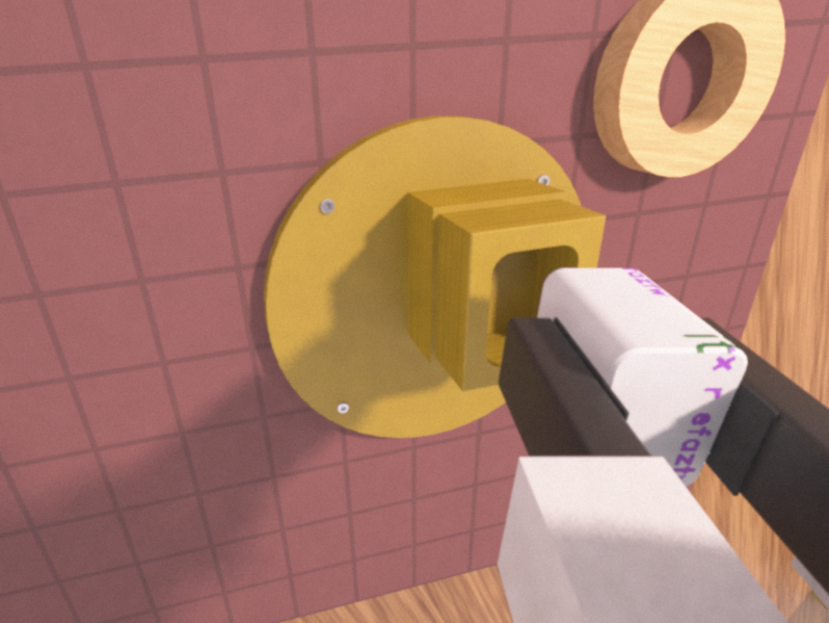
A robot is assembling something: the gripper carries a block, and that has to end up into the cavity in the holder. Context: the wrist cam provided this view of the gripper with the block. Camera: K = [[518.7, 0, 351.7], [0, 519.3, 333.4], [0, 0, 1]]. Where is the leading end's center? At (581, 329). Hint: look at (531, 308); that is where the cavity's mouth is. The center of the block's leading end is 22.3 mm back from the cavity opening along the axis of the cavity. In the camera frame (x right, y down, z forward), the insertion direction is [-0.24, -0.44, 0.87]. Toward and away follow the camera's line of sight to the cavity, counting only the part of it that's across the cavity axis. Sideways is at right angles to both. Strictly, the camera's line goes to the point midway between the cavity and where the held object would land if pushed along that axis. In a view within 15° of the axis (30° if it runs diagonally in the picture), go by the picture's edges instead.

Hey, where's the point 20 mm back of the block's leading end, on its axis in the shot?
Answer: (617, 373)
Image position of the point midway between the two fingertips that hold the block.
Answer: (600, 353)
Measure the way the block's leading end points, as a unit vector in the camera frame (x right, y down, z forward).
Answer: [0.00, -0.48, 0.88]
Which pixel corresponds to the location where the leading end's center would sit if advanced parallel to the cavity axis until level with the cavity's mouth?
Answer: (532, 295)
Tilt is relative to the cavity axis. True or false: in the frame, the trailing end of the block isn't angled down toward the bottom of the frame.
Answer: False
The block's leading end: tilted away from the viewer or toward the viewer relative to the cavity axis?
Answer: away
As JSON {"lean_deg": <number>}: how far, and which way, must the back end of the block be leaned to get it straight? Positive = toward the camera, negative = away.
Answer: {"lean_deg": -10}
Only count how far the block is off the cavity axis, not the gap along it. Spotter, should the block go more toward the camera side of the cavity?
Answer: No
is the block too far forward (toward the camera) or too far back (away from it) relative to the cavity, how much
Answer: too far forward, 2.7 mm
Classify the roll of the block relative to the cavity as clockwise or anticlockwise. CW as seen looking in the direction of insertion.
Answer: clockwise
